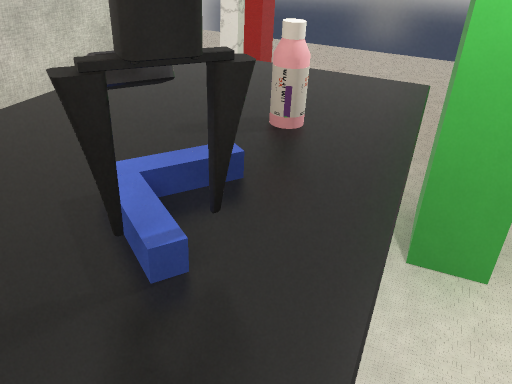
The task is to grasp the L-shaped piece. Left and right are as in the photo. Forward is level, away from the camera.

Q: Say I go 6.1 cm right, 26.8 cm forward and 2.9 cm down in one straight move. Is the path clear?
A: No.
